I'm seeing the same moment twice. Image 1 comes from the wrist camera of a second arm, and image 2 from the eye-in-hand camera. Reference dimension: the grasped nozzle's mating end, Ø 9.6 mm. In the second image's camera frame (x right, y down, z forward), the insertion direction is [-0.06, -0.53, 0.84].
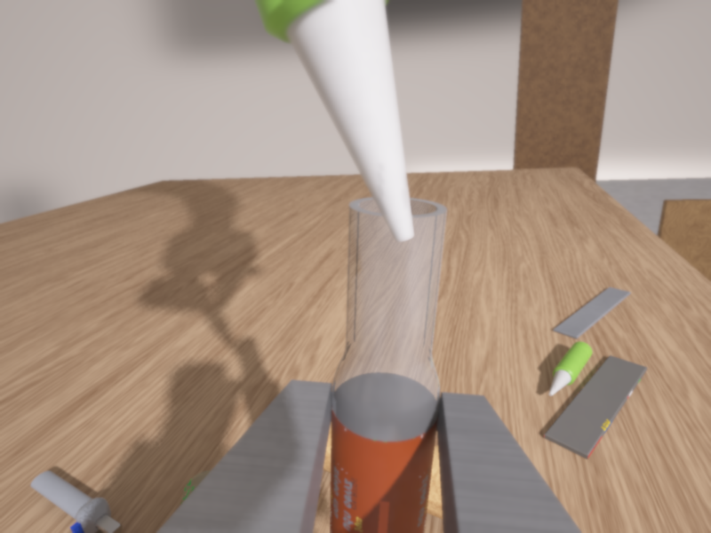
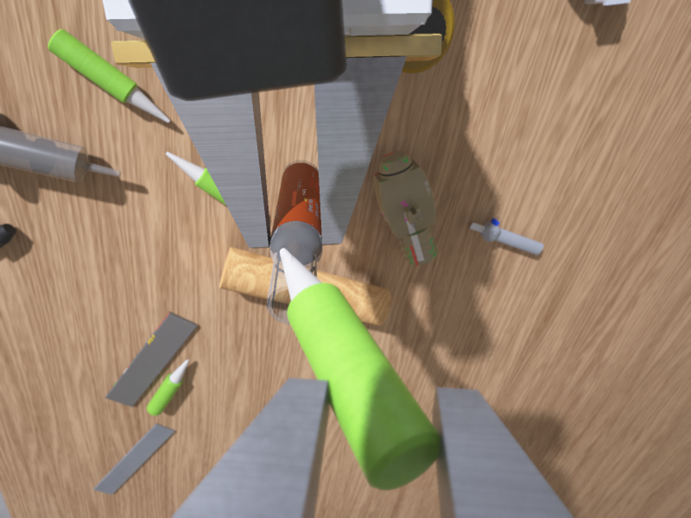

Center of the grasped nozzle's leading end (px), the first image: (404, 238)
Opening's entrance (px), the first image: (397, 206)
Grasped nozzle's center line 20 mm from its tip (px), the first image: (342, 41)
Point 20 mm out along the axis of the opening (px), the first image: (407, 55)
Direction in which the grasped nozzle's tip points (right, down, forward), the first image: [0.32, 0.92, 0.23]
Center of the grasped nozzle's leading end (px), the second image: (283, 251)
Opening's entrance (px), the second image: (292, 305)
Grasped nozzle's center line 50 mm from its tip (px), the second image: (372, 404)
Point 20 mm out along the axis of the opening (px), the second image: (288, 357)
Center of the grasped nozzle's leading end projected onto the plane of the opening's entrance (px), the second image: (283, 250)
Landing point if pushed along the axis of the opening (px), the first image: (404, 242)
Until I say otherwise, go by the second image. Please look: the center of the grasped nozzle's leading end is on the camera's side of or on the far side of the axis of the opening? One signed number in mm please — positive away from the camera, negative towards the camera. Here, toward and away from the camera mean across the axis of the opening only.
-18.2
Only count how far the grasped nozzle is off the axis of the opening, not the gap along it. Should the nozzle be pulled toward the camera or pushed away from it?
pushed
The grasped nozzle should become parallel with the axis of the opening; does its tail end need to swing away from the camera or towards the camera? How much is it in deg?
Towards, 1°
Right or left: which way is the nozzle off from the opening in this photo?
It's off to the left.
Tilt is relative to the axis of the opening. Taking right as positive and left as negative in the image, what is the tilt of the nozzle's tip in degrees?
-22°
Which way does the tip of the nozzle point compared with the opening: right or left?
Left
